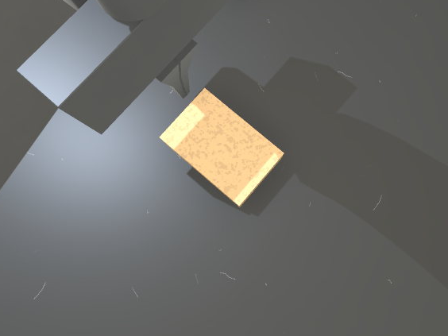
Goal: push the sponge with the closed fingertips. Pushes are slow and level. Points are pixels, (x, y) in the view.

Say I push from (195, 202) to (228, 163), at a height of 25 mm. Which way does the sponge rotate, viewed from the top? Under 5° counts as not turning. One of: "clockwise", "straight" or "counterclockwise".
counterclockwise
